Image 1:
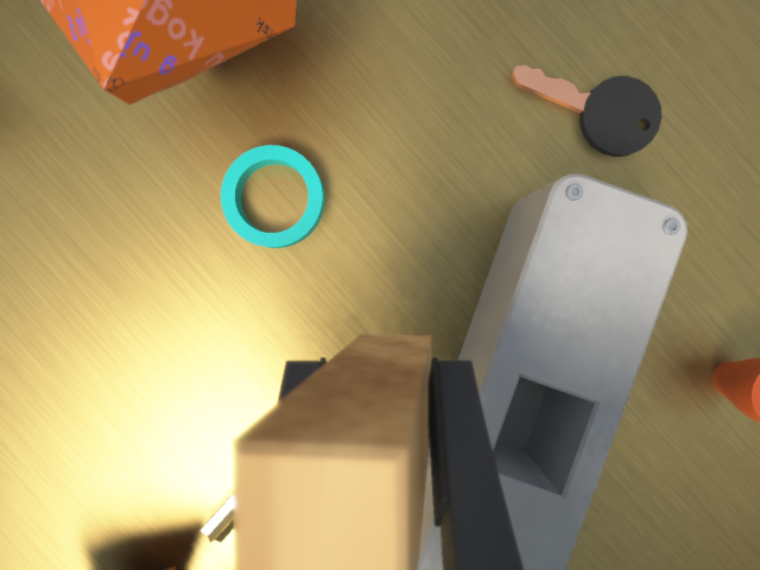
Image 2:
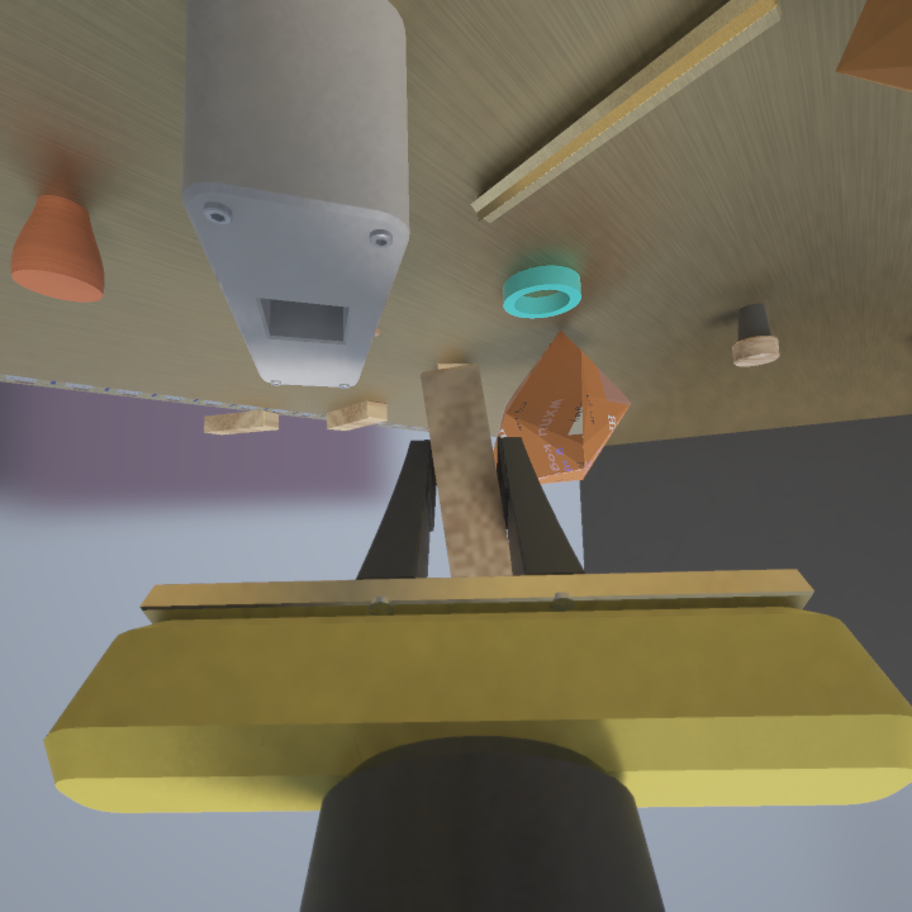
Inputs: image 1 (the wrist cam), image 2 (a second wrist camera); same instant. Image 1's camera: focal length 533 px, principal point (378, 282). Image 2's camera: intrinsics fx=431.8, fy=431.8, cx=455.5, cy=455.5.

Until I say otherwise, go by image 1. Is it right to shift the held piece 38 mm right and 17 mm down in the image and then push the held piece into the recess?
No. Swing the held piece's back end 7 degrees right, pivoting on its tip. Twist it 19 degrees clockwise, as seen from its back end. Then make that move, and push it straight in.
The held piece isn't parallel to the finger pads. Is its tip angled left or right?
Right
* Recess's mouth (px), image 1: (541, 437)
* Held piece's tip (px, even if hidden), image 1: (396, 379)
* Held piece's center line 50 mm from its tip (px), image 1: (363, 453)
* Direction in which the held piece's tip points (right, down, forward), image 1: [0.13, -0.04, 0.99]
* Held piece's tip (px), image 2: (450, 377)
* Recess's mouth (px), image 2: (306, 324)
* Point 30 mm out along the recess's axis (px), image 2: (306, 432)
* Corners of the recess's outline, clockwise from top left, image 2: (259, 299), (349, 308), (343, 343), (270, 338)
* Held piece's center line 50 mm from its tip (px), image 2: (476, 539)
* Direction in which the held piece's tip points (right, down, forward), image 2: [-0.15, -0.98, 0.11]
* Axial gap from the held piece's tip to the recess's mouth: 11 mm
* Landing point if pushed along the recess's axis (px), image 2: (449, 341)
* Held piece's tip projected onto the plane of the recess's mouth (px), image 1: (394, 370)
